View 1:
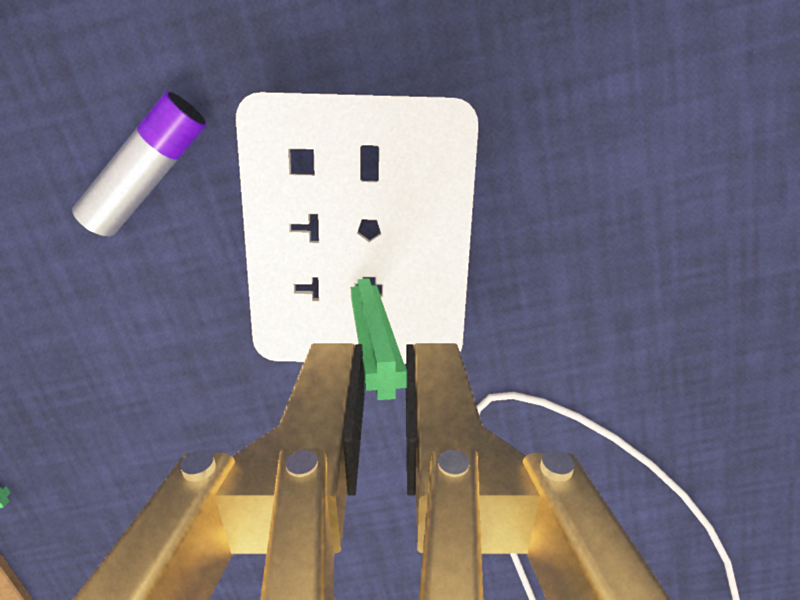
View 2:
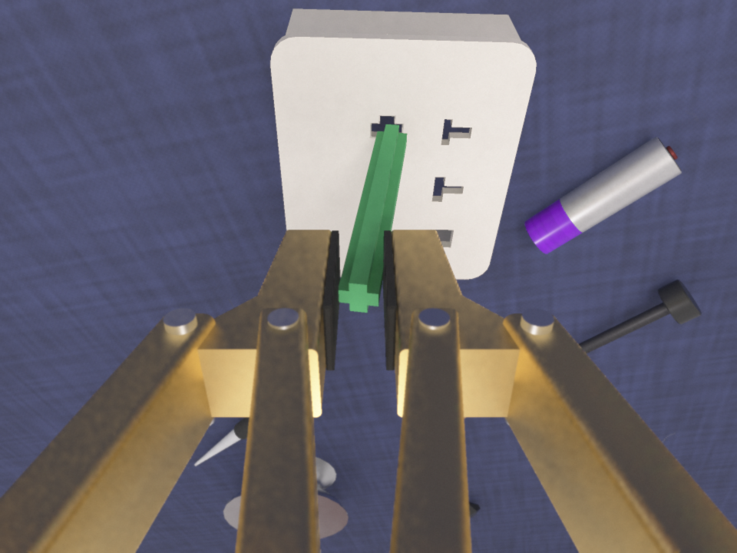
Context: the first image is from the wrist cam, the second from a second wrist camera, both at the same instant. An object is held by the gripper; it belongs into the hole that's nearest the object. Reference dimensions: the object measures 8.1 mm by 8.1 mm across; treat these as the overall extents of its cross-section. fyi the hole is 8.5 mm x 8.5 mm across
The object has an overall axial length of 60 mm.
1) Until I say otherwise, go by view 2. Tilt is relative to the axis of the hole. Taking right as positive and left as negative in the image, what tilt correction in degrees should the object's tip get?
-8°

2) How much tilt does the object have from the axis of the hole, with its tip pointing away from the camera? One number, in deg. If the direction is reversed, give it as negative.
-1

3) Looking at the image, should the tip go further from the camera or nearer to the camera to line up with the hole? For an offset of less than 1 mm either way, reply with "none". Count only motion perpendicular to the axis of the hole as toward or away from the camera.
none

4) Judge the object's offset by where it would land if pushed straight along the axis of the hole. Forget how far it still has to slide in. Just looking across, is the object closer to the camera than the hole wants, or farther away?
farther away

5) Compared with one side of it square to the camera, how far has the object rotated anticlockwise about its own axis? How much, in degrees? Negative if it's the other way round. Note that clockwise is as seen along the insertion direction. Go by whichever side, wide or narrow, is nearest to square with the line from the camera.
9

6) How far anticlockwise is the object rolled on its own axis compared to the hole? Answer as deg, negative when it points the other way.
1

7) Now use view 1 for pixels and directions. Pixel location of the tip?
(363, 291)

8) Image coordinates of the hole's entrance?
(368, 290)

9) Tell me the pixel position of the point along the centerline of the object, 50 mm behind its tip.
(381, 360)

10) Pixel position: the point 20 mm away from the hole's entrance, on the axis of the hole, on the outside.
(364, 313)

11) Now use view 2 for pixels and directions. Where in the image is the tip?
(392, 138)

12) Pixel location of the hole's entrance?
(386, 130)

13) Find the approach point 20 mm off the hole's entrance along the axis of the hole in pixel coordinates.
(388, 171)

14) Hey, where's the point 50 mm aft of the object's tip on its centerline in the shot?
(365, 264)

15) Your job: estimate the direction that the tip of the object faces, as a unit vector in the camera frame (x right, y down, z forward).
[0.14, -0.70, 0.70]

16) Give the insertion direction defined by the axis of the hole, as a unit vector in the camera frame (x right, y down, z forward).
[0.00, -0.69, 0.72]

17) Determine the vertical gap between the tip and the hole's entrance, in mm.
2.7 mm

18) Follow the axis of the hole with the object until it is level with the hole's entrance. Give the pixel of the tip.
(391, 132)

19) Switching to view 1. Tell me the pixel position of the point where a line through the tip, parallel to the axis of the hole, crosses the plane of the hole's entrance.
(364, 288)

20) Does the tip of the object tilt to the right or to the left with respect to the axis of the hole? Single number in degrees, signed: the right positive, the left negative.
-8

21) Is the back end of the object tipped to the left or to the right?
right

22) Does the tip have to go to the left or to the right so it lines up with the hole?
right

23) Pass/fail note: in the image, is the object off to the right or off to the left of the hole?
Off to the left
